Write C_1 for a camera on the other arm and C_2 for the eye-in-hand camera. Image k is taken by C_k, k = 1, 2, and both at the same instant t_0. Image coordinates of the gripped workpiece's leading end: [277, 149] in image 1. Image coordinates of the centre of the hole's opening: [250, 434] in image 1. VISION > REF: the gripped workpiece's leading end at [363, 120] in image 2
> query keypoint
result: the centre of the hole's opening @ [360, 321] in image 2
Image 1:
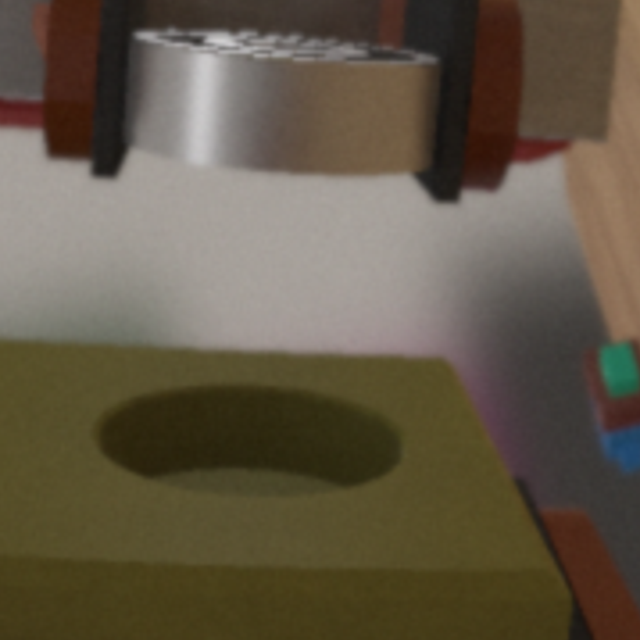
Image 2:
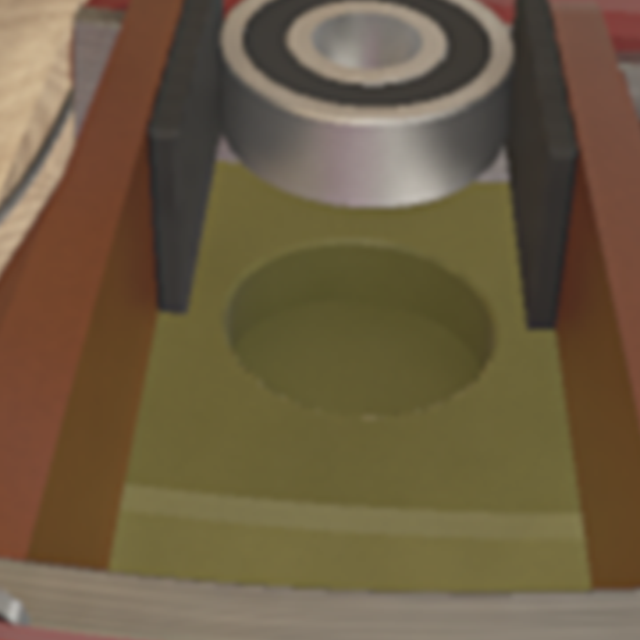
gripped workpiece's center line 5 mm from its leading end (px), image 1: [282, 92]
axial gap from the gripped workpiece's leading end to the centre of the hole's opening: 26.2 mm
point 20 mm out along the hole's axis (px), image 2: [372, 170]
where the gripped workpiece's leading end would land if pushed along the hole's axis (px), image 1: [263, 432]
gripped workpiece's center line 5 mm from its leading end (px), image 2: [365, 76]
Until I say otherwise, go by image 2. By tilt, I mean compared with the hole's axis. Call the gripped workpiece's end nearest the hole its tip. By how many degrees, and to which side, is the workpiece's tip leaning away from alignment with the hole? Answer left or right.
2 degrees, right
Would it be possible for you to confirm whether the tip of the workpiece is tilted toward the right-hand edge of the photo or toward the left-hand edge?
It is tilted toward the right-hand edge.
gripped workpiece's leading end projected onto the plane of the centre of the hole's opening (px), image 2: [348, 324]
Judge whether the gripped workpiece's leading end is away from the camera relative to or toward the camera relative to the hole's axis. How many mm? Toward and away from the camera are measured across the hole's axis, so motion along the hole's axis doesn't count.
0.7 mm toward
